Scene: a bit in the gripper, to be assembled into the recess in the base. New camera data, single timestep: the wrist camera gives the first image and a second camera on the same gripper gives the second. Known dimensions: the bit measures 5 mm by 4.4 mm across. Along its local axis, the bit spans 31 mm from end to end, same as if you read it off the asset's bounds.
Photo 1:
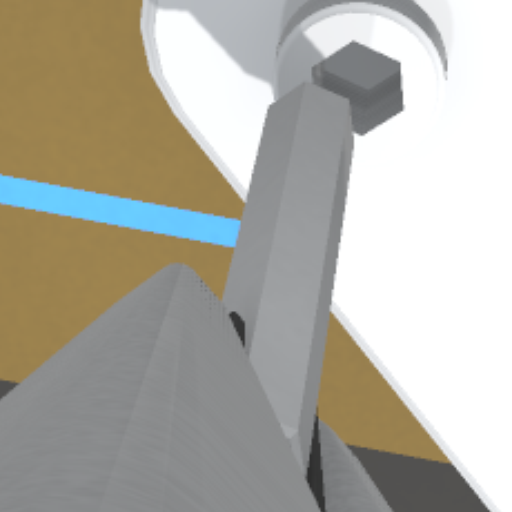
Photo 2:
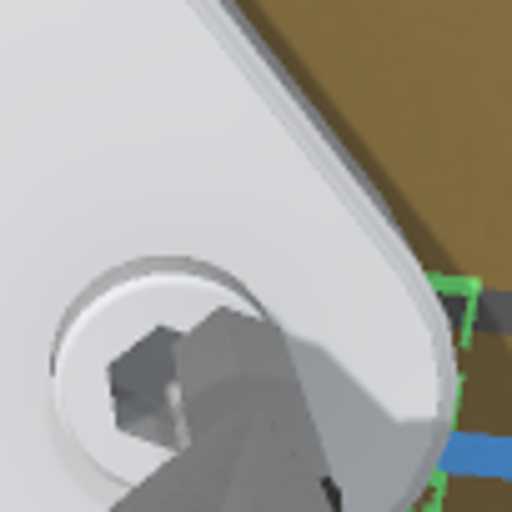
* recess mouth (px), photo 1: [357, 89]
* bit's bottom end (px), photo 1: [312, 122]
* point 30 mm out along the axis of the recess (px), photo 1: [311, 398]
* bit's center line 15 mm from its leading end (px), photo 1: [285, 260]
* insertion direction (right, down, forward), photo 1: [0.09, -0.59, 0.80]
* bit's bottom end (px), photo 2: [230, 363]
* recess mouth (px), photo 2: [170, 389]
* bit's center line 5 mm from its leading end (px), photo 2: [241, 404]
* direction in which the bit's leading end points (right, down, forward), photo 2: [-0.15, -0.44, 0.89]
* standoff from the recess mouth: 1.3 mm
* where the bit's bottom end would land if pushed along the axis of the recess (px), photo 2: [227, 353]
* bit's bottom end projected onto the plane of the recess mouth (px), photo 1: [314, 111]

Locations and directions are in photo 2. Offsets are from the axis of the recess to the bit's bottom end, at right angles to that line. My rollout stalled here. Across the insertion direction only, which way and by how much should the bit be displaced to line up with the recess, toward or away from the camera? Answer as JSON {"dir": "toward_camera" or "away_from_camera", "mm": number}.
{"dir": "away_from_camera", "mm": 0.9}

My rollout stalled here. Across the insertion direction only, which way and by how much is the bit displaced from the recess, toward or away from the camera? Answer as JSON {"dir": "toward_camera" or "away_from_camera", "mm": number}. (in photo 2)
{"dir": "toward_camera", "mm": 0.9}

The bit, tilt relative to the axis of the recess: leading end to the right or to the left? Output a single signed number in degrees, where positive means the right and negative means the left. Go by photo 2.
0

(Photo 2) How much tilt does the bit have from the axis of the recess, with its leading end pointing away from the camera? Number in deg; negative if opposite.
0

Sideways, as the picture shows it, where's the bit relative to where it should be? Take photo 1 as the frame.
Too far left

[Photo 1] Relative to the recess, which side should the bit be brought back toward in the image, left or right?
Right
